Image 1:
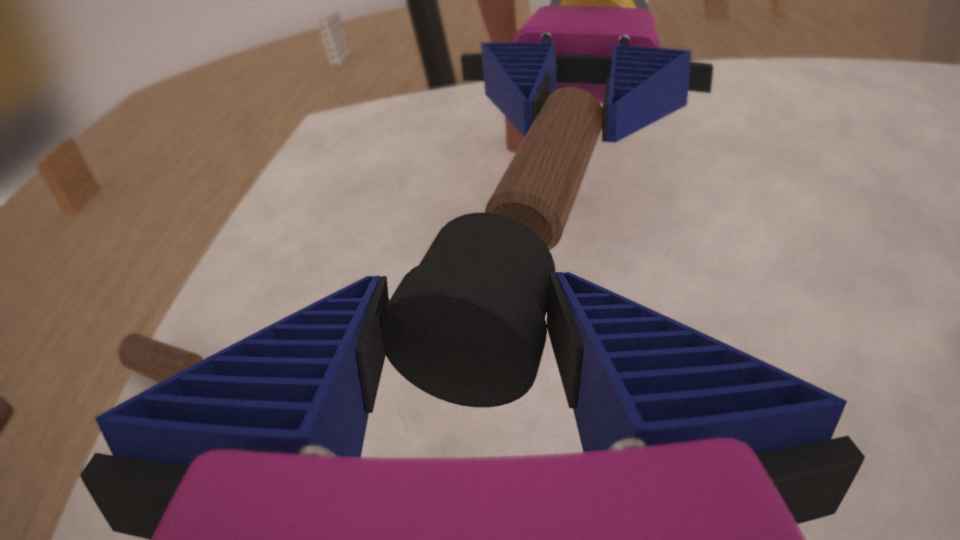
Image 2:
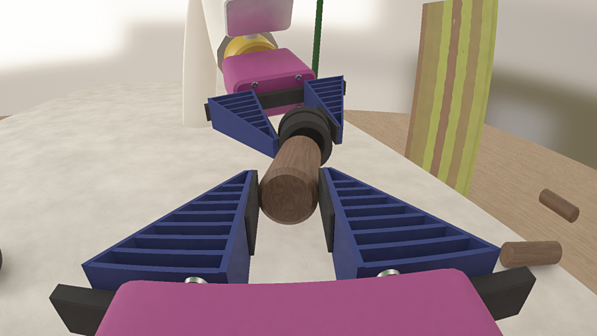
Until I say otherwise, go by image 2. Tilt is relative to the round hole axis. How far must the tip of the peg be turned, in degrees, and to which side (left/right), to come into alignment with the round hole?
5.1 degrees, left
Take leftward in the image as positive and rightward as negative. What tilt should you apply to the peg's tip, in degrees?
5.1°
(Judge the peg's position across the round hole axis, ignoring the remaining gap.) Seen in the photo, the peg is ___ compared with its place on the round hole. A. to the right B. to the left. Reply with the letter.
B
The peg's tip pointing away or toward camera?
away
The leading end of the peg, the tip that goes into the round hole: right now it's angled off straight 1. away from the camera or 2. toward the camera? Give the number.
1
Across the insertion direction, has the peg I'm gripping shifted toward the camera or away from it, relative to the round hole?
It has shifted toward the camera.
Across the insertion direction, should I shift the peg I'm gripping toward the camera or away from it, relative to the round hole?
I should shift it away from the camera.
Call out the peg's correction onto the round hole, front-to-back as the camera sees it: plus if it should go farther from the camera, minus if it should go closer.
+1.5 mm
